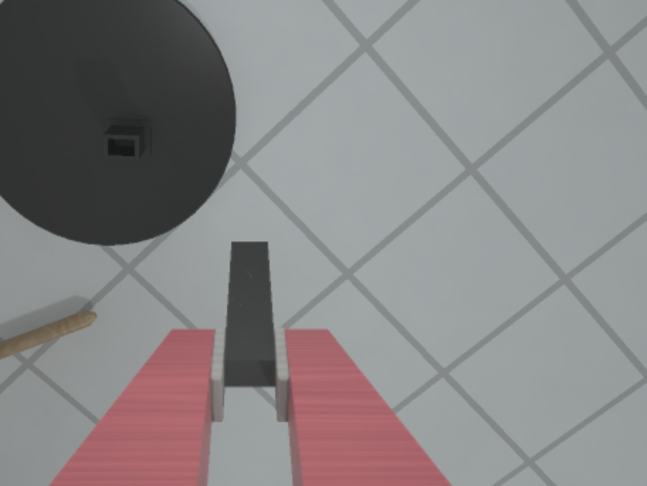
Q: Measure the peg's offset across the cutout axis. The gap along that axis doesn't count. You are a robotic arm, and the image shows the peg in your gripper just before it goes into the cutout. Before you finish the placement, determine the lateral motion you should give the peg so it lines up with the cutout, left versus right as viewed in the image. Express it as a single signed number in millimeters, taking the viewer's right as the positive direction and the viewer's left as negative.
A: -40 mm
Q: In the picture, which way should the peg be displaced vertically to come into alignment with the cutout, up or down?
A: Up
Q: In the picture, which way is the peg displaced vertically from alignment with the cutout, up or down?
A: Down
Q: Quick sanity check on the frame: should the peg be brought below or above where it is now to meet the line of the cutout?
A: Above
